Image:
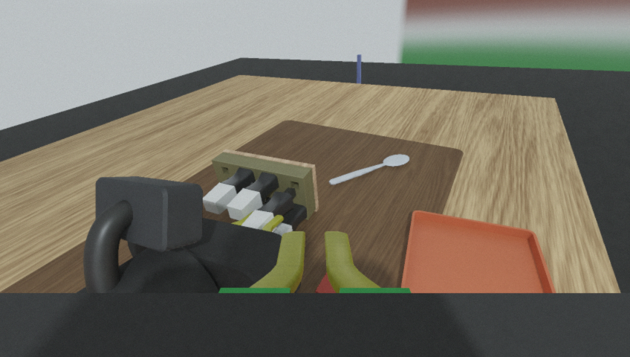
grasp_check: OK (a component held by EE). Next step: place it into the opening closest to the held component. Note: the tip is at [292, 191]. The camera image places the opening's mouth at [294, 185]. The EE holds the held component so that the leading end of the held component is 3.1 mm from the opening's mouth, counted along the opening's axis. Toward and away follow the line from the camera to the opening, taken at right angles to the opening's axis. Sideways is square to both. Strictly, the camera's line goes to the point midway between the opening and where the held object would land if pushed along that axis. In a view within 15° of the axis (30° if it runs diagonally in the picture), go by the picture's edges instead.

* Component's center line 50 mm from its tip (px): [264, 220]
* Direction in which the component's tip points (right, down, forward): [0.44, -0.49, 0.75]
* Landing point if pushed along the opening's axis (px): [293, 189]
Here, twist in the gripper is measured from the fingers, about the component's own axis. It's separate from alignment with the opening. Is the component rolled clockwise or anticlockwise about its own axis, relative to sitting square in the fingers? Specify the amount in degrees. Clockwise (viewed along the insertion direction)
Can't tell exactly from this view: probably between 10° clockwise and 31° anticlockwise. A closer look or another angle would help.
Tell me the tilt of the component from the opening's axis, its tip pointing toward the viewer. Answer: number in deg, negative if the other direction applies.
-1
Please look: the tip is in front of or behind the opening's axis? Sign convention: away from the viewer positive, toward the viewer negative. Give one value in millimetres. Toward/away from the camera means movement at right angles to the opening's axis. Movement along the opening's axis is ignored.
5.6
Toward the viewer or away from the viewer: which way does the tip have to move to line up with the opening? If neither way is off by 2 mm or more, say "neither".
Toward
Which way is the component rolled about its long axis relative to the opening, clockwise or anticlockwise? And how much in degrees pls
Can't tell exactly from this view: somewhere between 2° clockwise and 39° anticlockwise. I'd look again from closer, or from another side.
